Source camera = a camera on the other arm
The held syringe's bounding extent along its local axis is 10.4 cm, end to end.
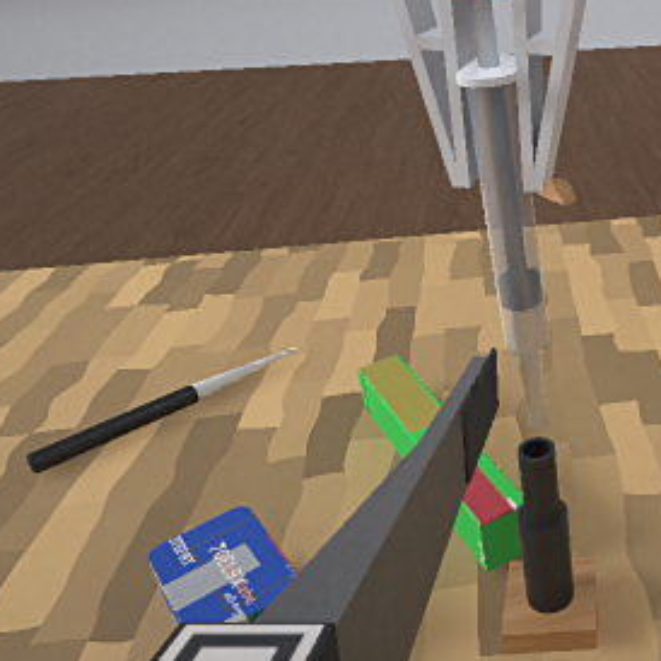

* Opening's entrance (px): (536, 449)
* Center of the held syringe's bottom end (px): (538, 422)
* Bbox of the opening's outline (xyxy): [522, 440, 550, 458]
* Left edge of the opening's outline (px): (522, 450)
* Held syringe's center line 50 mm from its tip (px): (514, 244)
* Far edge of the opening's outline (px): (535, 440)
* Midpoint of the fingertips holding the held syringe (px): (503, 181)
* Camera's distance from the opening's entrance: 20.7 cm
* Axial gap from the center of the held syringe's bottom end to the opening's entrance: 10.3 mm
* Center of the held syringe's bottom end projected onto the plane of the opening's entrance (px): (541, 454)
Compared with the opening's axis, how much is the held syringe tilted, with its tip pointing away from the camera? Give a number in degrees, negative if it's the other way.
1
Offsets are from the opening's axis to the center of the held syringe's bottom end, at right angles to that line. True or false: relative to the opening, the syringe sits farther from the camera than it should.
False
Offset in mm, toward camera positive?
2.5 mm
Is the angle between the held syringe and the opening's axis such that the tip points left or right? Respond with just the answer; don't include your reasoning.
Right
